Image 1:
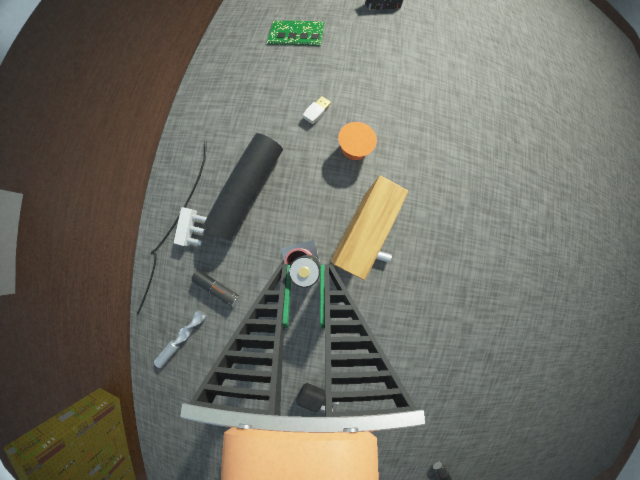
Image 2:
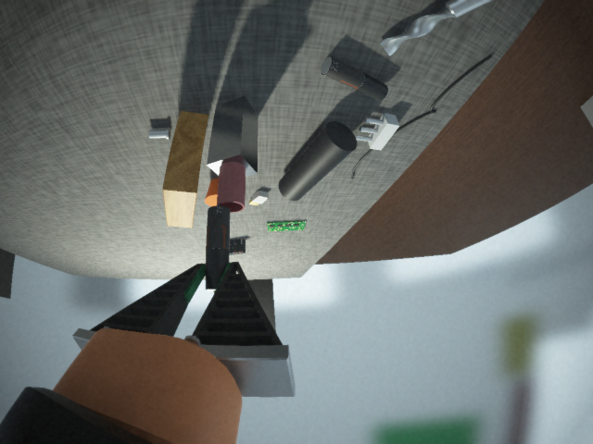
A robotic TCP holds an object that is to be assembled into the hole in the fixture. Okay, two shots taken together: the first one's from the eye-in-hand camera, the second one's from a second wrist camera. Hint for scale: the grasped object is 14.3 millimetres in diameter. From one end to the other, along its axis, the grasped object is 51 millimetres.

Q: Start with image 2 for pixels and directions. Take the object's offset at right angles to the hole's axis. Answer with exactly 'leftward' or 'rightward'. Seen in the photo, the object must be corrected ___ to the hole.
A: rightward
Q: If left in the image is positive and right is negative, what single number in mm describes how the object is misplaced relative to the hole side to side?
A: +7.4 mm
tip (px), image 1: (309,265)
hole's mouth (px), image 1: (298,262)
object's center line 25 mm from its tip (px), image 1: (307,268)
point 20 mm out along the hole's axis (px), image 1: (295,264)
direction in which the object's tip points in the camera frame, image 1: [0.00, 0.01, 1.00]
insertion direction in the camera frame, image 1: [0.00, 0.01, 1.00]
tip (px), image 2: (219,209)
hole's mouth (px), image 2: (230,207)
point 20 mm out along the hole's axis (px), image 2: (230,237)
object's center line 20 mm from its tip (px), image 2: (217,240)
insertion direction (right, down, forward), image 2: [-0.07, -0.94, 0.32]
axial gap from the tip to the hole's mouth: 1.8 mm
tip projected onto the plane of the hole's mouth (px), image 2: (219,207)
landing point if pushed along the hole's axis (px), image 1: (309,265)
